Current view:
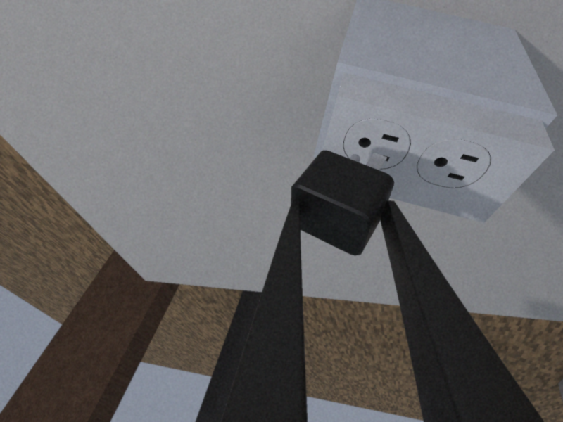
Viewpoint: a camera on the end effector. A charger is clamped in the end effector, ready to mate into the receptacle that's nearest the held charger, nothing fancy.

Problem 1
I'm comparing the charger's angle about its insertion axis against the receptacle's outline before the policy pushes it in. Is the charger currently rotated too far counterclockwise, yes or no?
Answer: Yes.
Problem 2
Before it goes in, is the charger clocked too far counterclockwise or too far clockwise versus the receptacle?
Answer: counterclockwise
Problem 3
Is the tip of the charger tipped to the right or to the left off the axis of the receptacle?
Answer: right
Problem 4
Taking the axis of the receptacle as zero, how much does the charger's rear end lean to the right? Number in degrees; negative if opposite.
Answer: -18
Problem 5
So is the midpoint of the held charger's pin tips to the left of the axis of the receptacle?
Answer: yes
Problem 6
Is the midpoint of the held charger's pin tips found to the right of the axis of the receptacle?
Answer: no
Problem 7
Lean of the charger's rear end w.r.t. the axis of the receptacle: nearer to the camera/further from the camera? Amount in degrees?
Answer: 0 degrees
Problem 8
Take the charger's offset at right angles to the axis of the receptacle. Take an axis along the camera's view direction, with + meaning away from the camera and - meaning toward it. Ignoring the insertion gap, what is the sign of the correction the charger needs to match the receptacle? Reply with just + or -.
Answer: +
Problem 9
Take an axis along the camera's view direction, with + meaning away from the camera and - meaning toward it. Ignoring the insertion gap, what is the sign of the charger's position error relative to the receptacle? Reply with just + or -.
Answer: -
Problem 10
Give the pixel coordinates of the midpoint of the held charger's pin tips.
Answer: [367, 161]
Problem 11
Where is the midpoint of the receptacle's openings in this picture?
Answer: [375, 145]
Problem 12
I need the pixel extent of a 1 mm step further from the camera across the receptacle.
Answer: 1.6
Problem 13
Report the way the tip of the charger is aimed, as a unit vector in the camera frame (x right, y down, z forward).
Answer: [0.53, -0.66, 0.53]
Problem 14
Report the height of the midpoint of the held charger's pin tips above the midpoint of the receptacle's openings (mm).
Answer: 15.1 mm
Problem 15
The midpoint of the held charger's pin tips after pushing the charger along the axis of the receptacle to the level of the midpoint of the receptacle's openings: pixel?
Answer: [370, 142]
